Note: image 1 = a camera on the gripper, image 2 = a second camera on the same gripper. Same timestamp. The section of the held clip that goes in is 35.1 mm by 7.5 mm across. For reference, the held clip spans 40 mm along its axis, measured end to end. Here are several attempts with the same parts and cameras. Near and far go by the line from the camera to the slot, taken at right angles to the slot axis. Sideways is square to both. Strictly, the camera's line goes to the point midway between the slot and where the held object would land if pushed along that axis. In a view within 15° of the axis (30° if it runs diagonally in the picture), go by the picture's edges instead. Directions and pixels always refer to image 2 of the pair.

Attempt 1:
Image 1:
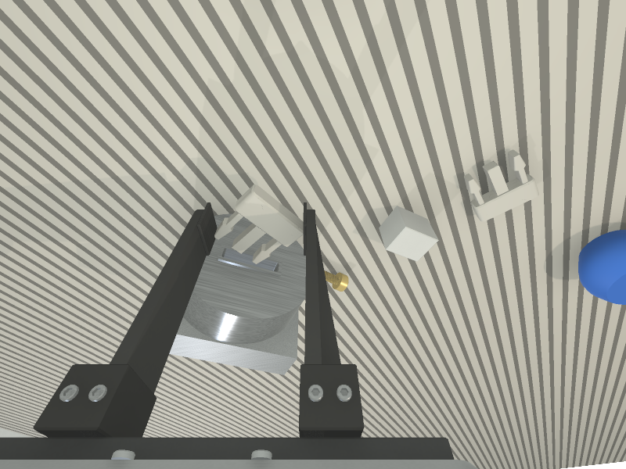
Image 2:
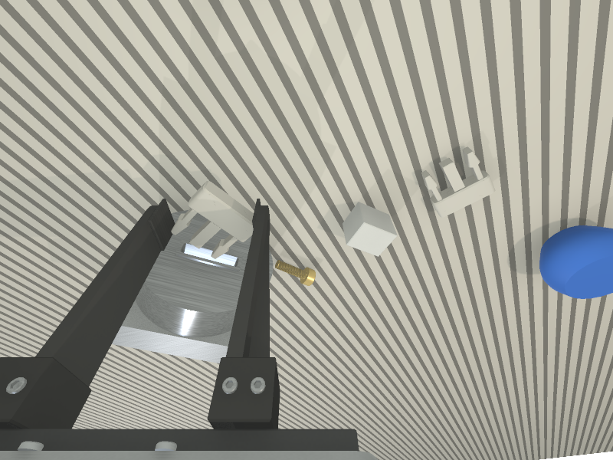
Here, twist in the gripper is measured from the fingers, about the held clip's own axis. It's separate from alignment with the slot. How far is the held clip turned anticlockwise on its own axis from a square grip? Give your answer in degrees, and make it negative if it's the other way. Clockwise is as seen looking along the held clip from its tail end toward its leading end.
1

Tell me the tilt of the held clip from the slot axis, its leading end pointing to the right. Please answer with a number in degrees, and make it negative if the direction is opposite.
-23

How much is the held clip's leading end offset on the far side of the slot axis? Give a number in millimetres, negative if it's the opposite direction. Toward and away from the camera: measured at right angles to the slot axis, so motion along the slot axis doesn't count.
2
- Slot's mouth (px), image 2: (210, 255)

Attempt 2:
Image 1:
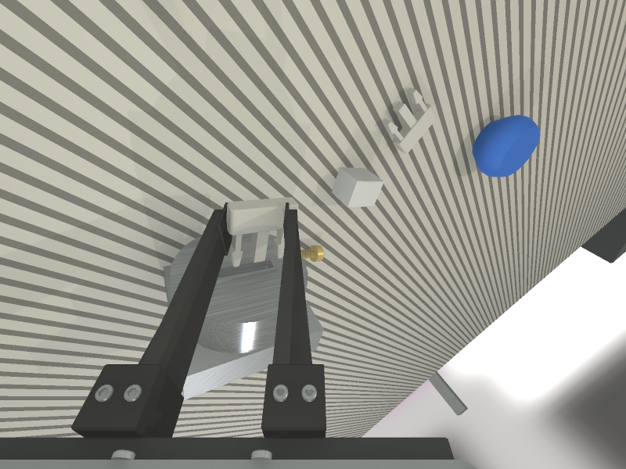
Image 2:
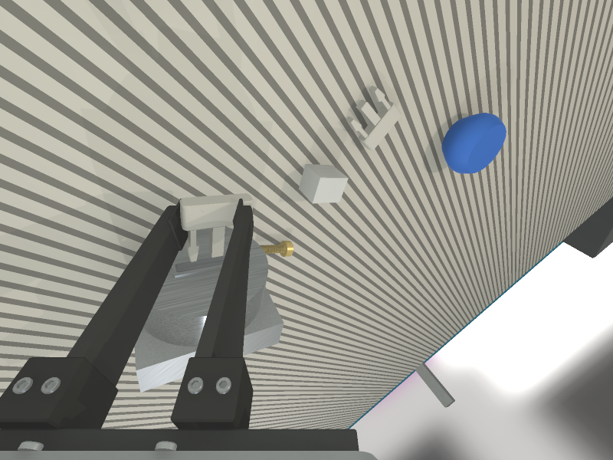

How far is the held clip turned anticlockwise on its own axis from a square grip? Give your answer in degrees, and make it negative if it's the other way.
29

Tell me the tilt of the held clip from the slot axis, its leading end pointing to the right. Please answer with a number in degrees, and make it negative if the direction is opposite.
0

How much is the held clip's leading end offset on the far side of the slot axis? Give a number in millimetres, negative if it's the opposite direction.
-2

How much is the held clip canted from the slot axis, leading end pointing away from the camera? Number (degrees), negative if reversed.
0
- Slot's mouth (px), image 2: (205, 263)

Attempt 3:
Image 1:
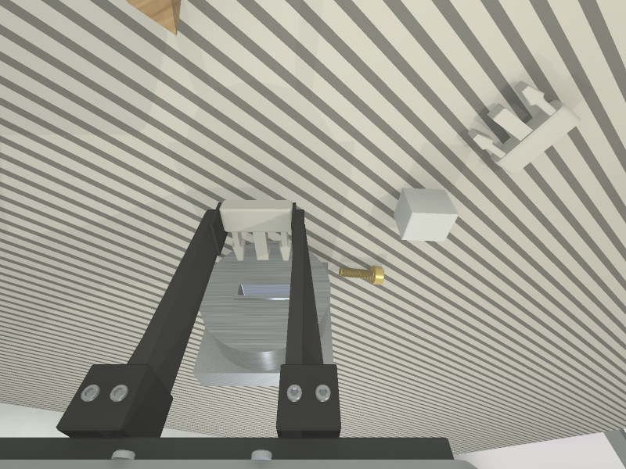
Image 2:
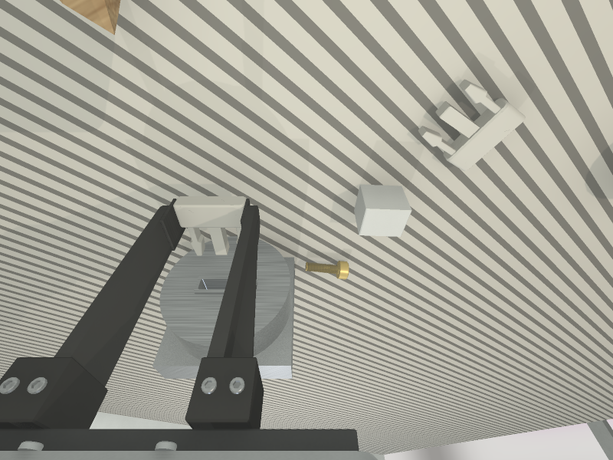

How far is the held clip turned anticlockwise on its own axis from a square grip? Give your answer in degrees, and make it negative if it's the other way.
0

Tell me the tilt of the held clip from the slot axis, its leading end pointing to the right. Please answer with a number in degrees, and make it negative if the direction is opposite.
-2

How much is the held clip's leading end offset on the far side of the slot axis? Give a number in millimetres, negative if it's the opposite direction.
10

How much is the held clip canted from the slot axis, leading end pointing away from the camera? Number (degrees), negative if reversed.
-4
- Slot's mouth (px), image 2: (226, 284)

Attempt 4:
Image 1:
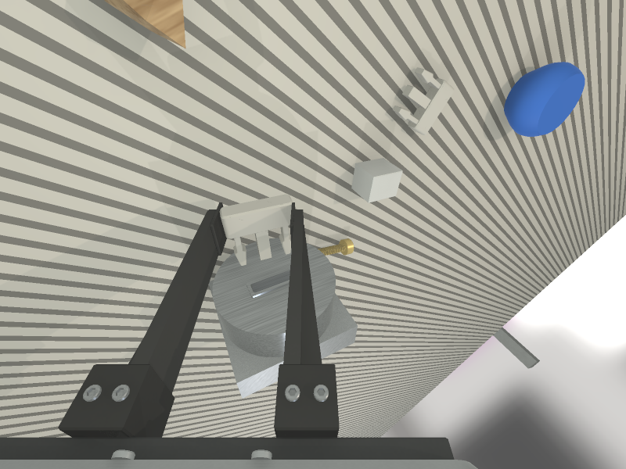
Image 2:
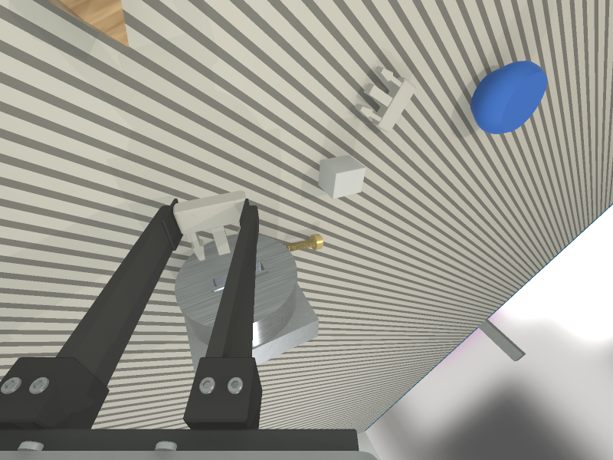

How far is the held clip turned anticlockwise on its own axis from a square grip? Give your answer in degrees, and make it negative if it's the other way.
19

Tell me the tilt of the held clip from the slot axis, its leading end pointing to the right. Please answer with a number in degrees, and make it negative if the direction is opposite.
1

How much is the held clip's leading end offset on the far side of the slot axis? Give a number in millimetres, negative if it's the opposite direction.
0

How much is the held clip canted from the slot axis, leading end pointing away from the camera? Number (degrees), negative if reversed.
1
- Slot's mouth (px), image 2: (239, 274)

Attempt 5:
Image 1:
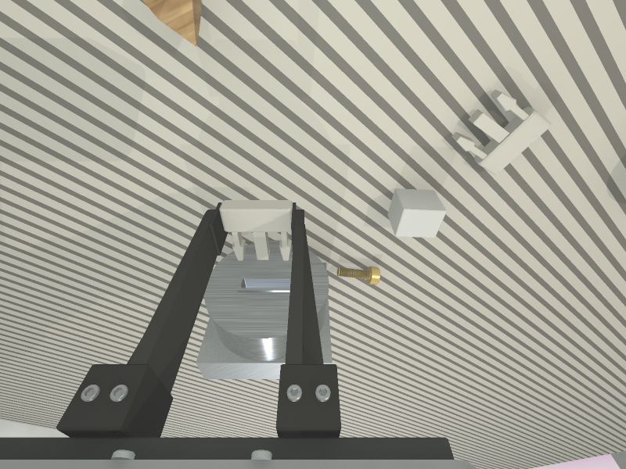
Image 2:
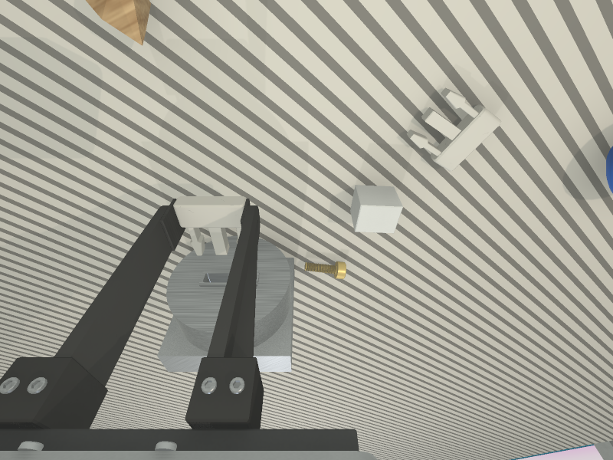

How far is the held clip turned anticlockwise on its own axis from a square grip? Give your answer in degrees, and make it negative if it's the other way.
0

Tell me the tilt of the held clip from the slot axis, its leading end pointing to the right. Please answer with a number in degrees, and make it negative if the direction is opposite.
0

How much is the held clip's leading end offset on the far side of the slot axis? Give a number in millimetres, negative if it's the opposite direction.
0

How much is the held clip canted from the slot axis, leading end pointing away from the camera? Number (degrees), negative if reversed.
0
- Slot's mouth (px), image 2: (229, 277)
